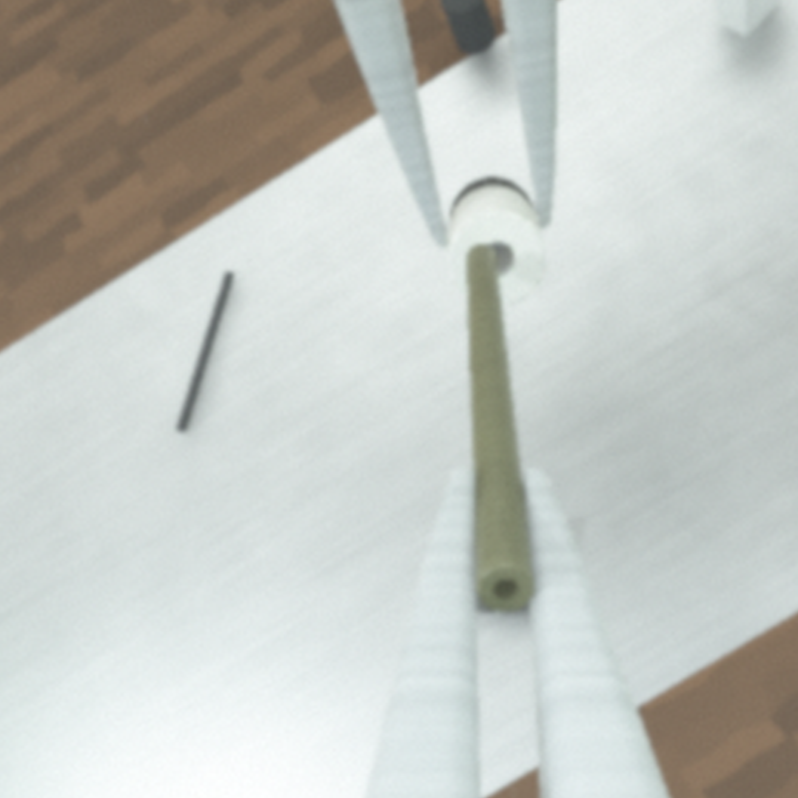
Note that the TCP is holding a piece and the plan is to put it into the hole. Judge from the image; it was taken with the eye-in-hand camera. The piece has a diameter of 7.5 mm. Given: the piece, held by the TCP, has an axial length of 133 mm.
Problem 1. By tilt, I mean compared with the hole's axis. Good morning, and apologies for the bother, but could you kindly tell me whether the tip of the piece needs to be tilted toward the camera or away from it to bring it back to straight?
Away

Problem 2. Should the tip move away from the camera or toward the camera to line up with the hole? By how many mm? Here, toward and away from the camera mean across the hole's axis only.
Away, 2.8 mm

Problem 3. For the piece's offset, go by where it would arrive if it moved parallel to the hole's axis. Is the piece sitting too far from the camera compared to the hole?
No

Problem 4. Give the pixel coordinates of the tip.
[481, 258]

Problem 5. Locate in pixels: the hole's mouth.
[497, 260]

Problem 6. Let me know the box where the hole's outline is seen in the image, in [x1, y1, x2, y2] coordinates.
[479, 241, 515, 277]

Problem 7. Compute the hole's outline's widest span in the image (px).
37 px

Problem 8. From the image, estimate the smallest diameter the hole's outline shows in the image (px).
36 px

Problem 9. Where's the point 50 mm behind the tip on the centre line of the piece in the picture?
[487, 340]

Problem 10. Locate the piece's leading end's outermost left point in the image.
[465, 260]

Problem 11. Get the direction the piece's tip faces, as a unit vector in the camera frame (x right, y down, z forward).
[-0.01, -0.48, 0.88]

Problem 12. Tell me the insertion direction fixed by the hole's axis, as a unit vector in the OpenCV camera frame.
[-0.01, -0.44, 0.90]

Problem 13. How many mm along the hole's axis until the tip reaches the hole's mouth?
Can't tell exactly from this far: about 0 to 27 mm. A closer look would help.

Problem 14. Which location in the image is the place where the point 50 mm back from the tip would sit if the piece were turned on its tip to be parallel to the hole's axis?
[487, 329]

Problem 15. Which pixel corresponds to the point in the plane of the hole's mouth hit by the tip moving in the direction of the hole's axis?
[480, 250]

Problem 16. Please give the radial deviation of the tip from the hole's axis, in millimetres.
4.8 mm
